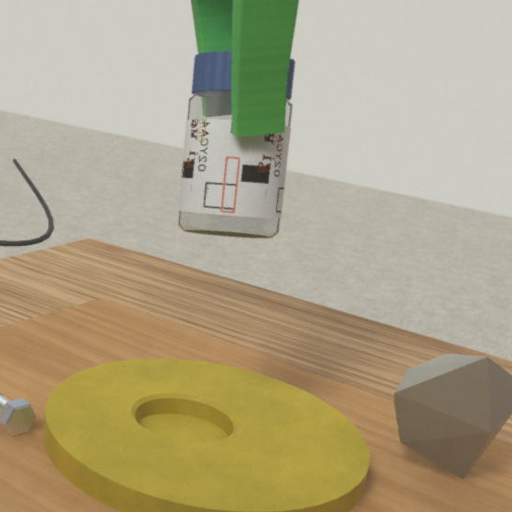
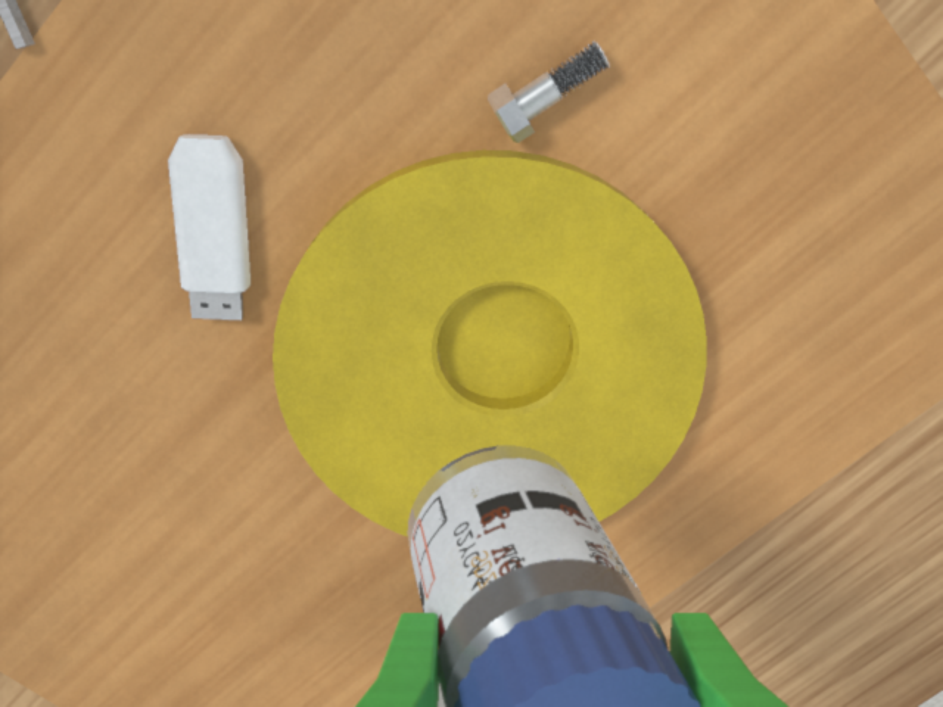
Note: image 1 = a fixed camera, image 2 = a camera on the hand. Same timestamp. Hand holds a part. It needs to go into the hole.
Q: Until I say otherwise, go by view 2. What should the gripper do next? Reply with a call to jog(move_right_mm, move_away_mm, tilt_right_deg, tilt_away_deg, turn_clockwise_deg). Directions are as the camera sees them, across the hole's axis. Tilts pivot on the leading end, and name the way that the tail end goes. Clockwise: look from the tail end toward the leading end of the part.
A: jog(6.8, -2.4, -11, 0, 0)
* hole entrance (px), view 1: [184, 416]
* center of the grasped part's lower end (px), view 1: [227, 233]
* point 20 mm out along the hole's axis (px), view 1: [192, 369]
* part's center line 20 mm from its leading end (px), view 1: [233, 175]
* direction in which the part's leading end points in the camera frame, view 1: [-0.07, 0.98, 0.20]
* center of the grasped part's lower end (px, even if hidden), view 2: [493, 517]
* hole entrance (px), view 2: [505, 351]
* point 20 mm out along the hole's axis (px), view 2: [509, 382]
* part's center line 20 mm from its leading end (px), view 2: [518, 581]
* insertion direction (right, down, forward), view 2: [-0.02, -0.41, 0.91]
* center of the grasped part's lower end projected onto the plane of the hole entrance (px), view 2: [482, 361]
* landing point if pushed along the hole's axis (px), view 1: [196, 424]

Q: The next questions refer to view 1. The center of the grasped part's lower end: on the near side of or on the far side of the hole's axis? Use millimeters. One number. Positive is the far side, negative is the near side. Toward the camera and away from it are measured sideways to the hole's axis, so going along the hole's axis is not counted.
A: -5
